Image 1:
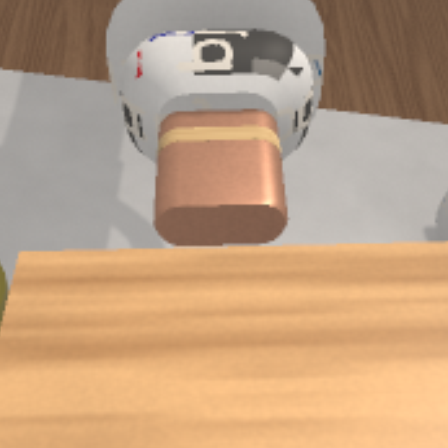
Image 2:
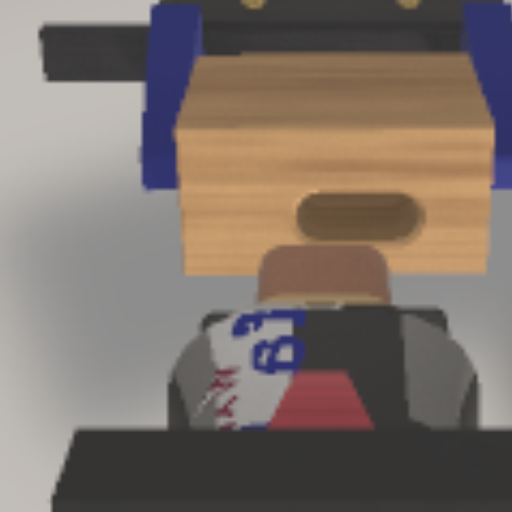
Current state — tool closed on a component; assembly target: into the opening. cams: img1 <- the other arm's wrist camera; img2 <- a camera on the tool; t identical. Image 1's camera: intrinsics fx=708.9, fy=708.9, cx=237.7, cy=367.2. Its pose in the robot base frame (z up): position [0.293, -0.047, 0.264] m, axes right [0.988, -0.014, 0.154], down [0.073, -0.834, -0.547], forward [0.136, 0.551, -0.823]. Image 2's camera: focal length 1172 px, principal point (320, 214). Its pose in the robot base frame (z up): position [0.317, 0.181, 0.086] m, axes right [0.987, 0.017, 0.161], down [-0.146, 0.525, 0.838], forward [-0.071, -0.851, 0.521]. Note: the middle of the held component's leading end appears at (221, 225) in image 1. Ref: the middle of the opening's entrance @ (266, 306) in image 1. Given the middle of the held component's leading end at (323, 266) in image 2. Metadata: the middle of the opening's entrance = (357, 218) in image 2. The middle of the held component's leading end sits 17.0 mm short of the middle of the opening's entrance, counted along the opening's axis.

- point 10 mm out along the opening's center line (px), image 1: (262, 256)
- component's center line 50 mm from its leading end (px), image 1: (216, 49)
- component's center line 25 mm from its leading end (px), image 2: (323, 358)
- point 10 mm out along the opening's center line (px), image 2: (359, 245)
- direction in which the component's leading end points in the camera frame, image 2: [0.00, -0.47, 0.88]
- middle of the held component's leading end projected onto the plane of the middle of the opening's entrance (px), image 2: (323, 219)
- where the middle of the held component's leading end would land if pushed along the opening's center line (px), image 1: (223, 307)
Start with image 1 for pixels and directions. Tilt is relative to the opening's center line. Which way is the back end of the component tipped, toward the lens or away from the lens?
Toward the lens
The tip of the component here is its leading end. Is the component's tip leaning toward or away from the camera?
It's leaning away from the camera.
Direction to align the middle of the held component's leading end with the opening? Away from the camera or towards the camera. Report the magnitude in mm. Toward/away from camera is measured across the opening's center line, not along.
0 mm
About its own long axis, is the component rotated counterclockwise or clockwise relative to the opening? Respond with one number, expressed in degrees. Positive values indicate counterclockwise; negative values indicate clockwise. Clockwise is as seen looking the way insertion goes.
0
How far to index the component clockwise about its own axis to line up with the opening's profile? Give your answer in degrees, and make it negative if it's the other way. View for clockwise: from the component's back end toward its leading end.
0
